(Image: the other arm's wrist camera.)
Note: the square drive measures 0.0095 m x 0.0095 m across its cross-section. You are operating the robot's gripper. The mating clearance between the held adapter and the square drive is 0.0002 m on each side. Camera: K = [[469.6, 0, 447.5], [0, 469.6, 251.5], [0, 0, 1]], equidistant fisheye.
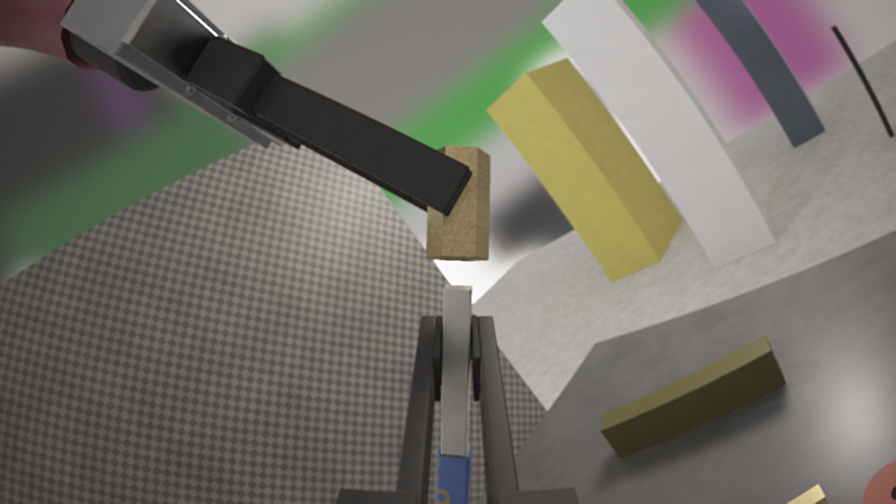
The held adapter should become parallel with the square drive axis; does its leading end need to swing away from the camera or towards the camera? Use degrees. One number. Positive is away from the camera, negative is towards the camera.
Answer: 12.0
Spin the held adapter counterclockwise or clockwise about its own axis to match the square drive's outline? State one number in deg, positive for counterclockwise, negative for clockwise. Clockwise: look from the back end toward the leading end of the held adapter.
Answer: 21.4
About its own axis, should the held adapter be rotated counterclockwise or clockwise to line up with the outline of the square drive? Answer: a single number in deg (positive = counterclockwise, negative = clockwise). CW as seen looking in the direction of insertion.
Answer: 21.4
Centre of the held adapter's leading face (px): [457, 259]
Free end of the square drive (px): [458, 287]
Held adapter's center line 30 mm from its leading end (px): [459, 175]
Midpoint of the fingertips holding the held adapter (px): [463, 201]
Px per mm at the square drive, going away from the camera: 0.5
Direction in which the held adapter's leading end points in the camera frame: [-0.03, 1.00, -0.09]
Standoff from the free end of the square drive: 9 mm
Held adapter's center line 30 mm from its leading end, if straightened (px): [458, 172]
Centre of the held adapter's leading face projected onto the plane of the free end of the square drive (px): [456, 286]
